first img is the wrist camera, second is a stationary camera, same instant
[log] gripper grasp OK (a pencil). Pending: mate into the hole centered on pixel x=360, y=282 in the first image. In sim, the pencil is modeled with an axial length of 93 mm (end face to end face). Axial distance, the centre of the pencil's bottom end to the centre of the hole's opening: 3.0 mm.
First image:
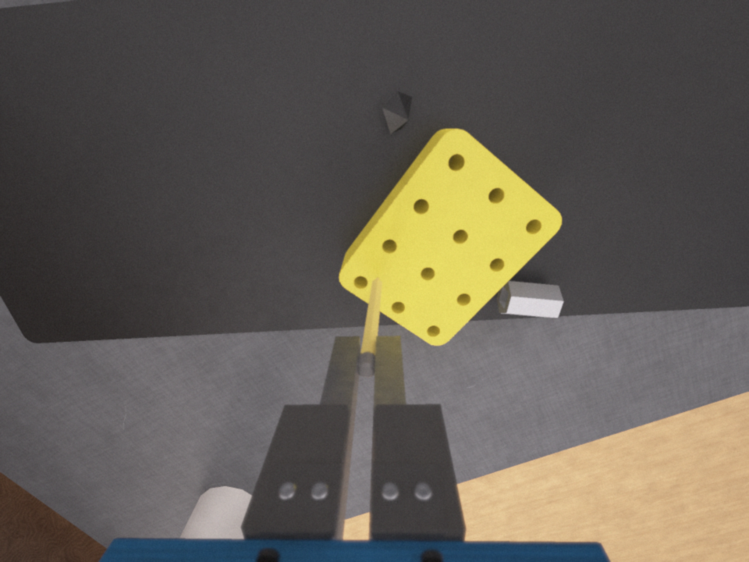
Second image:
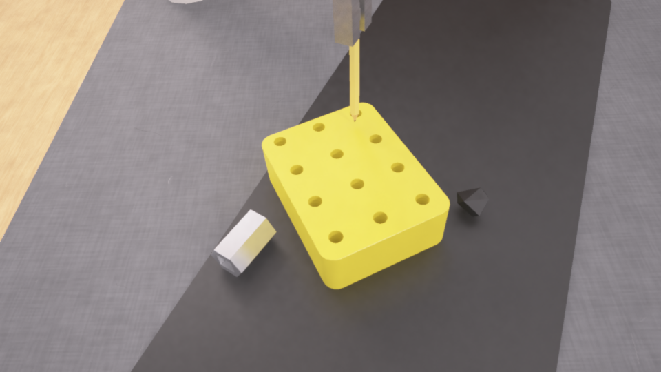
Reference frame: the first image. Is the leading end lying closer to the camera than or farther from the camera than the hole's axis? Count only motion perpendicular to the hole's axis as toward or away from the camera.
closer
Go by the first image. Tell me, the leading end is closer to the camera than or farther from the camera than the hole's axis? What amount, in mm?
closer, 5.9 mm
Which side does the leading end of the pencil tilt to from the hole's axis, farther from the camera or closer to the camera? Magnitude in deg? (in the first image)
0°
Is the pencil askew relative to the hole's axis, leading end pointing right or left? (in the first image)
right
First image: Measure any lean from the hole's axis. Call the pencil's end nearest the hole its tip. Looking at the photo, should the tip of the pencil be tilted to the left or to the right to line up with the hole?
To the left.
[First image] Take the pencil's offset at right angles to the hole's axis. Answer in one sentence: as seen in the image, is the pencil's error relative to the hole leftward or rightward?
Its error is rightward.
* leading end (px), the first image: (377, 277)
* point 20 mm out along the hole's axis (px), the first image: (358, 296)
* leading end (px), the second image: (354, 121)
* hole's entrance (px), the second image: (355, 113)
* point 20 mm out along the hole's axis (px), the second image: (355, 93)
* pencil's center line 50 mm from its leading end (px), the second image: (354, 66)
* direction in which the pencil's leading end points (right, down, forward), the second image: [0.04, 0.66, 0.75]
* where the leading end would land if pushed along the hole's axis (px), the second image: (354, 124)
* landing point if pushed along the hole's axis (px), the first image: (377, 276)
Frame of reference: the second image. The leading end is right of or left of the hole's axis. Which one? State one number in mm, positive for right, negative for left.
-1.0
